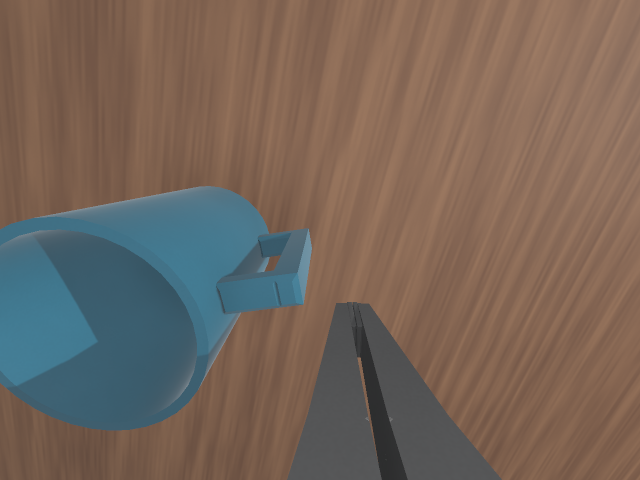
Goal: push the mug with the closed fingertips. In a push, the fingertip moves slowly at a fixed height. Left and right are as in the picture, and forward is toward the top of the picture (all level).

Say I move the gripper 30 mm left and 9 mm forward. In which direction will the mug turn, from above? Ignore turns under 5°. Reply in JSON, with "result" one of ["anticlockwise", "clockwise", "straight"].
{"result": "anticlockwise"}

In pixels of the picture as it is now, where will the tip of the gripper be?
(270, 292)

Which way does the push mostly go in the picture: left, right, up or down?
left

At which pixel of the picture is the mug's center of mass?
(192, 266)

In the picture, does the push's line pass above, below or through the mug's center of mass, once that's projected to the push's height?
Above it

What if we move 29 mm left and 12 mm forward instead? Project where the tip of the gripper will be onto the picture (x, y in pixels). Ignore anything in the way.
(273, 286)

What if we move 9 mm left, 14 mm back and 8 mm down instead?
(327, 335)

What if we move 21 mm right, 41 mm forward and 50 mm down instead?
(385, 191)

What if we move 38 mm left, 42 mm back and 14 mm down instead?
(263, 378)

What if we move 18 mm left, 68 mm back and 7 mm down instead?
(307, 435)

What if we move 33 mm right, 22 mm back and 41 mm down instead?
(404, 310)
